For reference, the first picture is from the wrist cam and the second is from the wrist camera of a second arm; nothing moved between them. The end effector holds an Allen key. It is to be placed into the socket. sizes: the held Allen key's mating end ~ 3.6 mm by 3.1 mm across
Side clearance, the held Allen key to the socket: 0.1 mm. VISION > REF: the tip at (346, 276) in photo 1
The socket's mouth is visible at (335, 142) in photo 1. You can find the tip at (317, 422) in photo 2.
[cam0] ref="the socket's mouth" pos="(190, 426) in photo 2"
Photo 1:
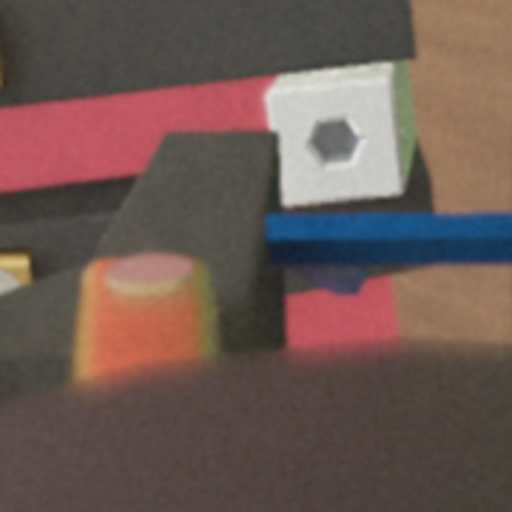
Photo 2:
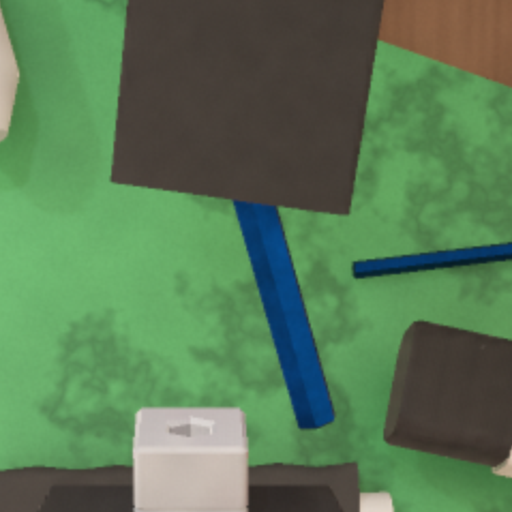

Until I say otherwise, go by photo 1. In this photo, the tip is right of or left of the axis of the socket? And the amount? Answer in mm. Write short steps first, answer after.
Tip at (346, 276), socket at (335, 142)
Gap along the axis ≈ 0.5 mm
Pushed straight in, it lands at (346, 274)
Its miss has a component of 10.5 px right
Scale that way ≈ 12.51 px/mm
Offset = 10.5 / 12.51 = 0.8 mm
=> right, 0.8 mm

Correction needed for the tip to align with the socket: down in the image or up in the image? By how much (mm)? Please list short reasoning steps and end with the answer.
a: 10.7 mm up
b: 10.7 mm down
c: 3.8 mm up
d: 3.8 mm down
Tip at (346, 276), socket at (335, 142)
Gap along the axis ≈ 0.5 mm
Pushed straight in, it lands at (346, 274)
Its miss has a component of 131.6 px down in the image
Scale that way ≈ 12.26 px/mm
Offset = 131.6 / 12.26 = 10.7 mm
=> a

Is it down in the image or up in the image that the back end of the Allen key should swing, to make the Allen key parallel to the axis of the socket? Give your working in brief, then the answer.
Tip at (346, 276)
30 mm back along its center line: (312, 252)
If it were straight, that would be at (314, 384)
The difference has a component of 126.8 px up in the image
At about 14.57 px/mm, that's 126.8 / 14.57 = 8.7 mm
Its back end leans asin(8.7 / 30) = 17° that way, so its tip points down in the image
=> down
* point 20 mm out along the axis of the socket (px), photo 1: (314, 194)
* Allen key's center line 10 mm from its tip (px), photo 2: (286, 312)
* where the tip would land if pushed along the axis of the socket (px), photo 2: (317, 428)

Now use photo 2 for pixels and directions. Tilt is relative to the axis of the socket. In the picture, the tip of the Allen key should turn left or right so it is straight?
left

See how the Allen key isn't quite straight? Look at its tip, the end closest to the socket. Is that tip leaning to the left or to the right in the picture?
Right
